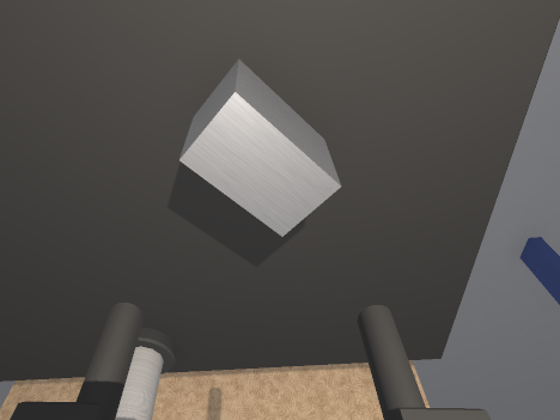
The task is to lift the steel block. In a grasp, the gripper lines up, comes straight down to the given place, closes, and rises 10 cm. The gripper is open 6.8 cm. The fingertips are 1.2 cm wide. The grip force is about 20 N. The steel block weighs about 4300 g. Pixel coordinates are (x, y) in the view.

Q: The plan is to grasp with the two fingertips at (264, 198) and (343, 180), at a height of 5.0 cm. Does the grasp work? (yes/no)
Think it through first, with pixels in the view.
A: Way in: a finger hits the steel block at (258, 219).
Answer: no
